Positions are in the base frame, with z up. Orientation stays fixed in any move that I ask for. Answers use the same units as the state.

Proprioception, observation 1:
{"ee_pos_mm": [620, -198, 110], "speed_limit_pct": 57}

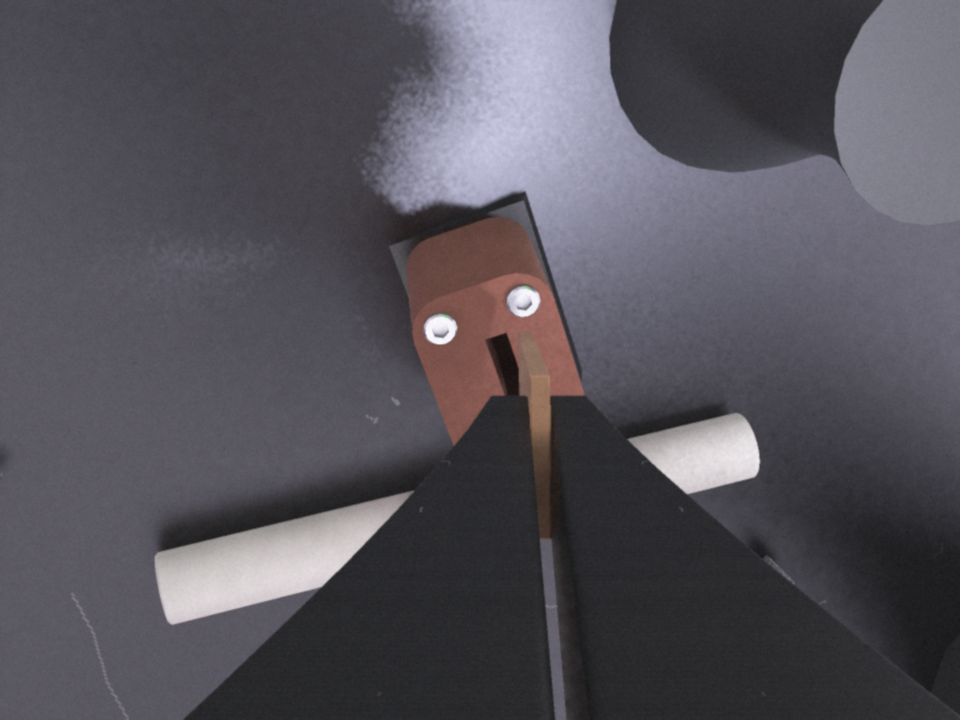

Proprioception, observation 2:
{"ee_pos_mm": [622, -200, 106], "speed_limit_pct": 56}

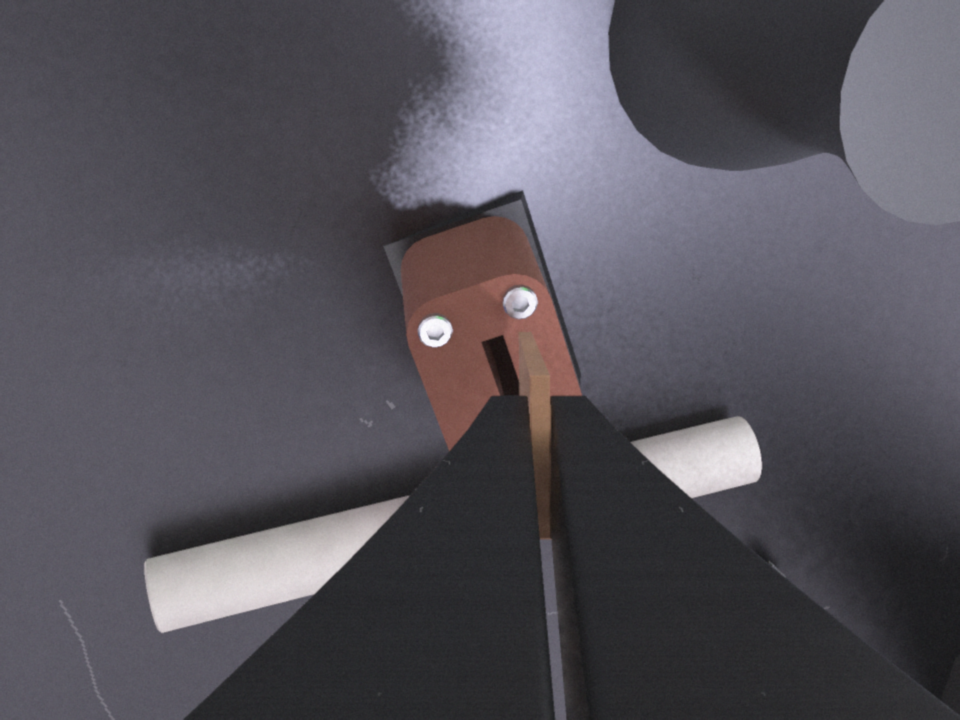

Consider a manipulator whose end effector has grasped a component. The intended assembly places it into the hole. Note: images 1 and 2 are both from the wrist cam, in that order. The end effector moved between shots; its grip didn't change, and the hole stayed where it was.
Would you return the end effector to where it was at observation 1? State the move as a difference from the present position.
[-2, 2, 4]
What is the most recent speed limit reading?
56%
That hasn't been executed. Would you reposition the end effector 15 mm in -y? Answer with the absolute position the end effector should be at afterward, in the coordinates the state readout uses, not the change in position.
[622, -215, 106]
